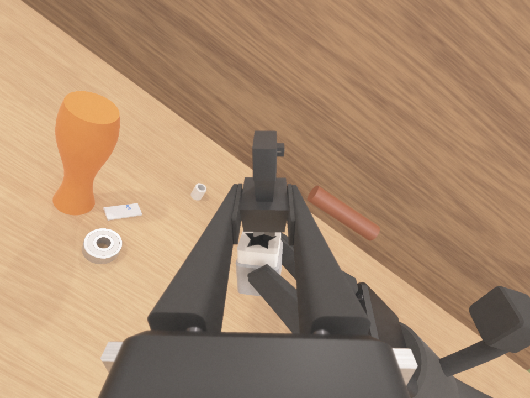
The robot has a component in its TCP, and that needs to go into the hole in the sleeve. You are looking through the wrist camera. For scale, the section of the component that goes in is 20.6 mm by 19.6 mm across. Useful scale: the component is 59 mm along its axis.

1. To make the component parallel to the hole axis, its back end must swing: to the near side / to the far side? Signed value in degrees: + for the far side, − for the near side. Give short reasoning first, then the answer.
If it were straight, the component would be seen about 51° from end-on
It's seen about 51° from end-on
Its back end leans 51 - 51 = 0°
So: 0
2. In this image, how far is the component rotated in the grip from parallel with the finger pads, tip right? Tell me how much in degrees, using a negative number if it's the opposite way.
0
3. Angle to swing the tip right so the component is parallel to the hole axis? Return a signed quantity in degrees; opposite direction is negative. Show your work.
Tip at x=264, y=228
50 mm back along its center line: x=265, y=155
If it were straight, that would be at x=264, y=155
The difference has a component of 0.3 px right
At about 1.88 px/mm, that's 0.3 / 1.88 = 0.2 mm
Its back end leans asin(0.2 / 50) = 0° that way
So: 0
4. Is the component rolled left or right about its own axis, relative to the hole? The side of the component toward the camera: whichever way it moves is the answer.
Right
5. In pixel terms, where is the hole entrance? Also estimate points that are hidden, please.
x=260, y=238
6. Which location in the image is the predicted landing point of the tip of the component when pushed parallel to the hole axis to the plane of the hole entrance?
x=264, y=238
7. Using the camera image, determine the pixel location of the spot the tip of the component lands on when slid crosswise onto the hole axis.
x=259, y=228
